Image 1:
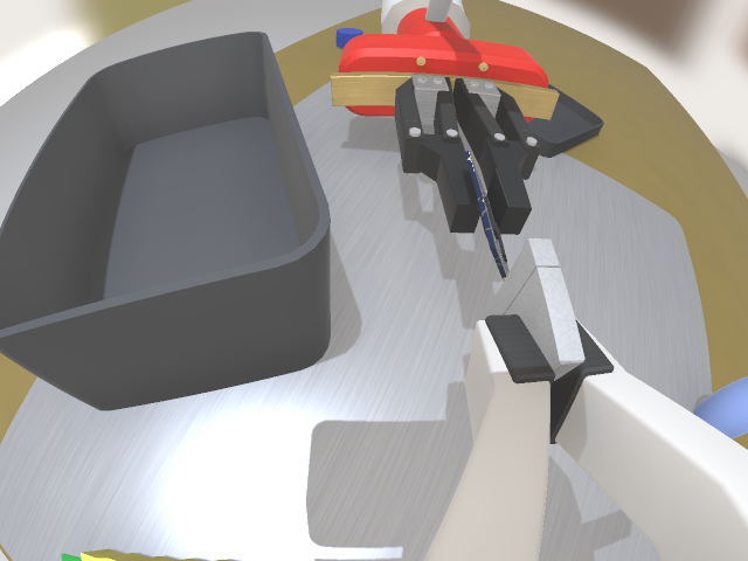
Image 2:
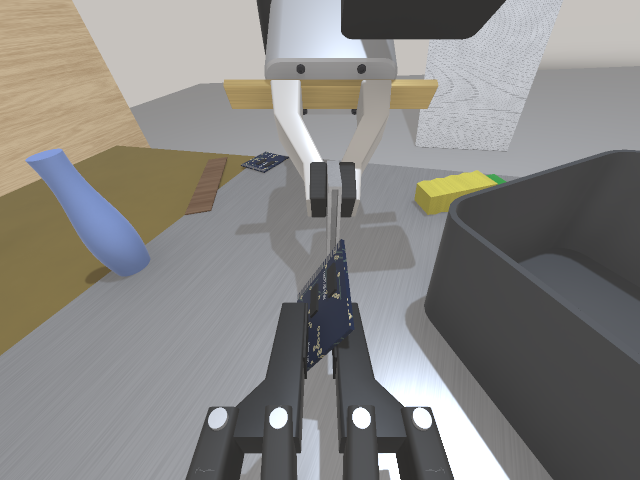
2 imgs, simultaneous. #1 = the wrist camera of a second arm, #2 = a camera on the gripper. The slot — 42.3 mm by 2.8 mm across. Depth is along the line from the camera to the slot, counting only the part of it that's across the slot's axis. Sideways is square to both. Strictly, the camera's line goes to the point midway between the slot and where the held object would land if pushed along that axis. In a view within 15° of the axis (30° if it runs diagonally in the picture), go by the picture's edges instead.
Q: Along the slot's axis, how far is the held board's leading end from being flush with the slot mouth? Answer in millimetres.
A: 11 mm
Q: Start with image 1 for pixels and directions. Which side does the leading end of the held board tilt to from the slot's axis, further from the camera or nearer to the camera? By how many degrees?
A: 0 degrees
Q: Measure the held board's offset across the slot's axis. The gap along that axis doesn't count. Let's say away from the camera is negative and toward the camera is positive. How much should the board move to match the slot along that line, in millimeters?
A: +16 mm
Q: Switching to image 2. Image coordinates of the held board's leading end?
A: x=318, y=269
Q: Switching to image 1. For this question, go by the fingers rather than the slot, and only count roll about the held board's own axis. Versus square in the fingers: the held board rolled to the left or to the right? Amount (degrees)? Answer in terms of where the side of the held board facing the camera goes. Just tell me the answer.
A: Left, 29 degrees
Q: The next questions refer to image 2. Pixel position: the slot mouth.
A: x=333, y=230
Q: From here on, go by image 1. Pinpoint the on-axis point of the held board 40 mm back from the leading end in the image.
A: x=483, y=193
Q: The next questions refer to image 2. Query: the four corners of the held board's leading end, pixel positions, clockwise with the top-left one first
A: x=340, y=238, x=344, y=240, x=300, y=295, x=297, y=294
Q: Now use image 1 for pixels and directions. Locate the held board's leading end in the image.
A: x=506, y=282
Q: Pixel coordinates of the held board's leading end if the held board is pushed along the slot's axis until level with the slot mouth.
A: x=512, y=314
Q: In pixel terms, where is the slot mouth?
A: x=507, y=291
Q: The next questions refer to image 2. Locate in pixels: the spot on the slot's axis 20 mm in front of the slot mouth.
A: x=335, y=260
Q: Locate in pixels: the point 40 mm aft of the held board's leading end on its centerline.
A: x=318, y=352
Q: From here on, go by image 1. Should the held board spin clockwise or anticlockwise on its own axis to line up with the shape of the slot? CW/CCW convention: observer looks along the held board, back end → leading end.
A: Anticlockwise
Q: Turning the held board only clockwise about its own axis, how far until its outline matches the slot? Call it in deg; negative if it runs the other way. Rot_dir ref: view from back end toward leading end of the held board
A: -29
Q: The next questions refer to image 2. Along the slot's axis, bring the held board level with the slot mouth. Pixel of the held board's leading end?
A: x=318, y=253
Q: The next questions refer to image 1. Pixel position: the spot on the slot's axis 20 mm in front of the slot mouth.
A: x=493, y=232
